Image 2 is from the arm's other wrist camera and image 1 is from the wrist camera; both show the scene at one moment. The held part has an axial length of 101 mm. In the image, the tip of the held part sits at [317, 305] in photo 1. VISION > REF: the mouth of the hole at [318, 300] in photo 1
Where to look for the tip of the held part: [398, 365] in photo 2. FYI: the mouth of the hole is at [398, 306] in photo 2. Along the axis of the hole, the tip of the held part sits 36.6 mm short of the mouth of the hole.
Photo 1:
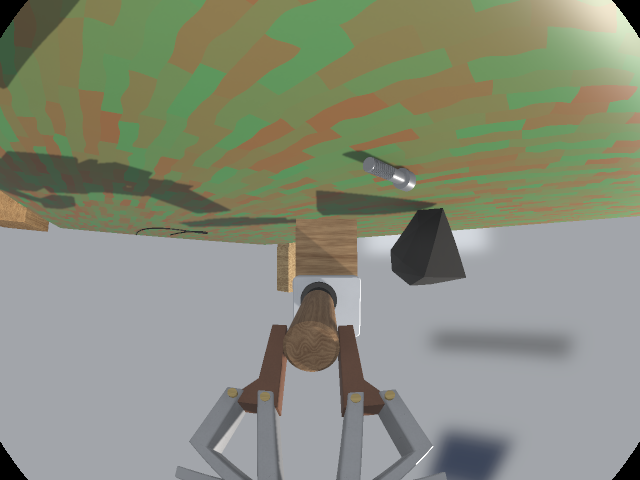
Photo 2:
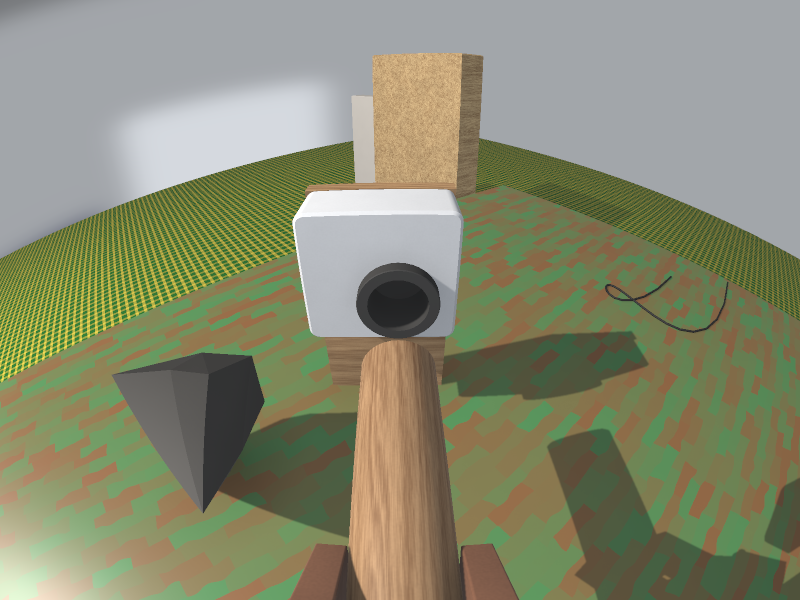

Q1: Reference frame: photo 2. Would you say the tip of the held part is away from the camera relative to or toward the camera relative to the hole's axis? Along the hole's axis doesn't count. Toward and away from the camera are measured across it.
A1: away
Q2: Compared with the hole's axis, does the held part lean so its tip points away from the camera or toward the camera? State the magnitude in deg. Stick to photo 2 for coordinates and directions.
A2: away, 2 deg
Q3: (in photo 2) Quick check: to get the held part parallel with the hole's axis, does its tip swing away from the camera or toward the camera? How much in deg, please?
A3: toward, 2 deg
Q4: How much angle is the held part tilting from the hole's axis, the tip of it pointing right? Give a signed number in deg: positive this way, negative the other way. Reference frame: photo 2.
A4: -1
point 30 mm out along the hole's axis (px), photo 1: [318, 305]
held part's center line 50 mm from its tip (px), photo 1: [315, 320]
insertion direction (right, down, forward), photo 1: [0.01, 0.09, 1.00]
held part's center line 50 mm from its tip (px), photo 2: [400, 475]
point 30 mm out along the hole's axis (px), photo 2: [398, 350]
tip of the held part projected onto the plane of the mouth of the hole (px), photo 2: [398, 310]
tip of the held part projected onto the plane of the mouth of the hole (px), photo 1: [318, 298]
